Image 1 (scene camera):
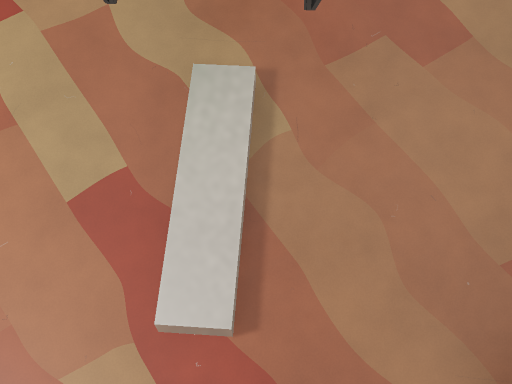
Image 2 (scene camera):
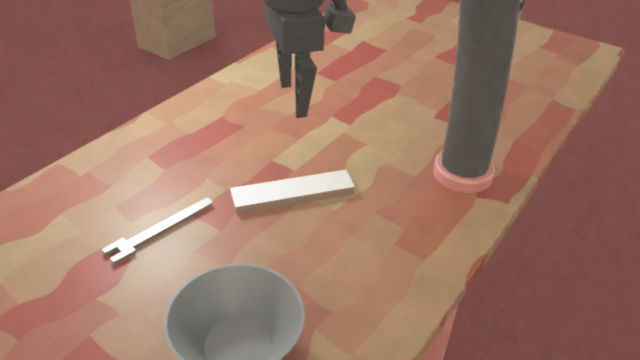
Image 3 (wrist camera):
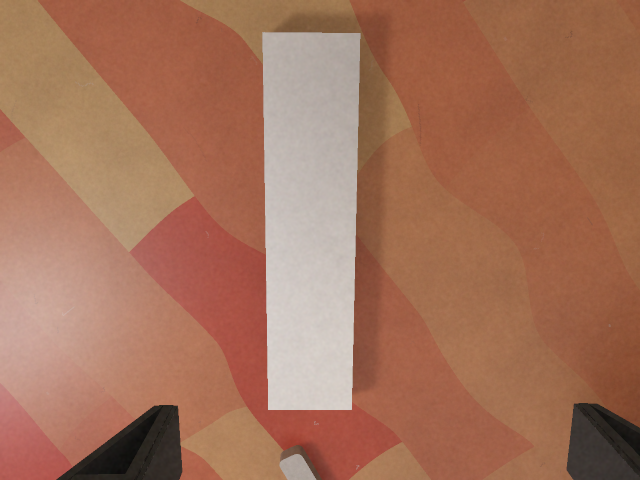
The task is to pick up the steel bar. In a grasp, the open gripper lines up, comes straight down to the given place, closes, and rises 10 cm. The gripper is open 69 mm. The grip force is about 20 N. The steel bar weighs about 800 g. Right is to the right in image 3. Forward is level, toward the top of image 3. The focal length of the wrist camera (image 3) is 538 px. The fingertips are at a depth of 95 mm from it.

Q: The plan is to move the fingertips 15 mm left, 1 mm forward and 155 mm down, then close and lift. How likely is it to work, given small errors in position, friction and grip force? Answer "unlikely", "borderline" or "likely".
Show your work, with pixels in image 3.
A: Open fingertips: (231, 238) and (381, 237)
Their height above the table: 11 mm
Way in: clear.
The fingers overlap it by 4 mm from their tips.
Width at the pads: 40 mm
Once gripped, the pads press on it head-on.
Weight: about 800 g
Center of mass: (310, 232), 2 mm horizontally from the middle of where it's gripped
The pads can hold that.
Answer: likely

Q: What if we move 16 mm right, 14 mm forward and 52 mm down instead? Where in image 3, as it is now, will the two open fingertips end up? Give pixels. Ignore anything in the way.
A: (287, 275) and (546, 274)

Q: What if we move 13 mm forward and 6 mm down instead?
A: (185, 354) and (561, 352)
